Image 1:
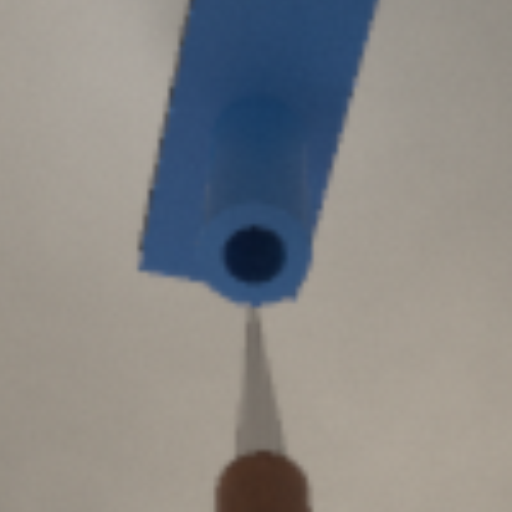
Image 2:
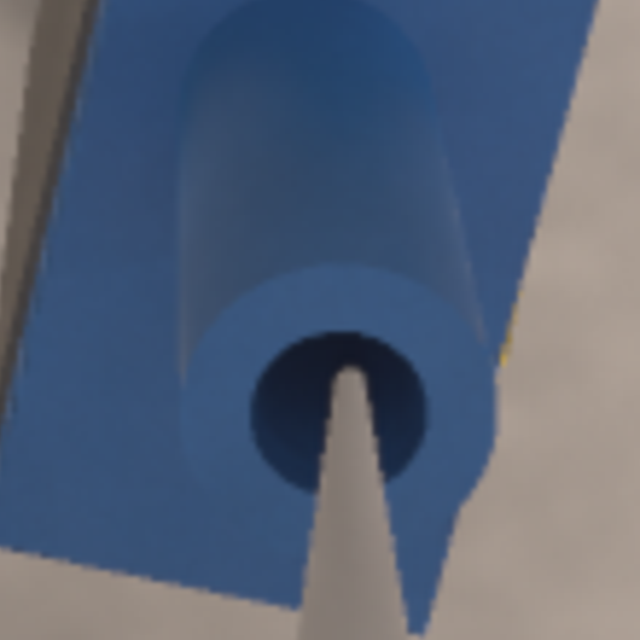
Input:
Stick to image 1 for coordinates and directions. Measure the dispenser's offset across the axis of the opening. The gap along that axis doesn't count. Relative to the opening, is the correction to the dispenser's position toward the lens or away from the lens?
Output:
Toward the lens

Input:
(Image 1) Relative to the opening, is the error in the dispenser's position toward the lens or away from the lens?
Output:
Away from the lens

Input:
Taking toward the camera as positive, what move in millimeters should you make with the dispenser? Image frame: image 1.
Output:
5.7 mm

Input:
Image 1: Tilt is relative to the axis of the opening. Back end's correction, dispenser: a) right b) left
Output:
b

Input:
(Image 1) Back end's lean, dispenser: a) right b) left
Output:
a
